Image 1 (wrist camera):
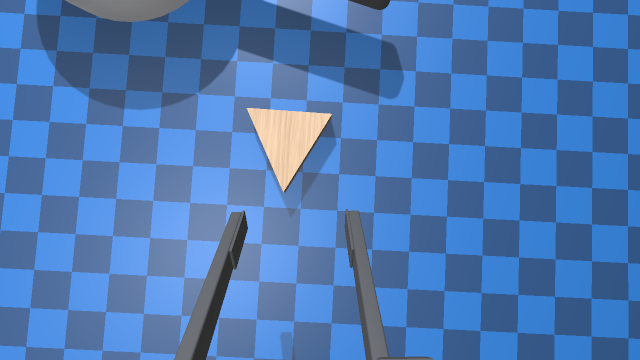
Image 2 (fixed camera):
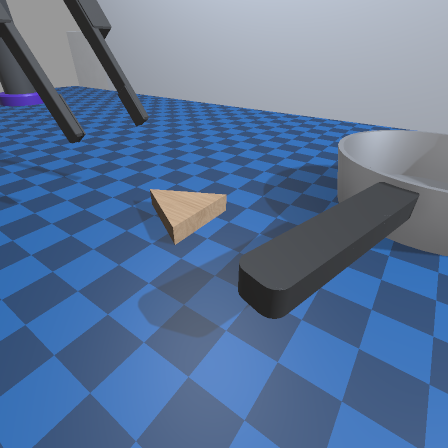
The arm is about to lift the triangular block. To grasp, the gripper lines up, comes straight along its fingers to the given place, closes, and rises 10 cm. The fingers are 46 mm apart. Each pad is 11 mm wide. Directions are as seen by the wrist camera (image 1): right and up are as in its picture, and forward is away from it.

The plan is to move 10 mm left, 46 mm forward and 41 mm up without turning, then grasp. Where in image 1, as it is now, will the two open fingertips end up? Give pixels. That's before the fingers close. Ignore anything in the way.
(249, 144) and (323, 143)

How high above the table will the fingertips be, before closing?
13 mm

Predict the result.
It slips out of the fingers as they lift.
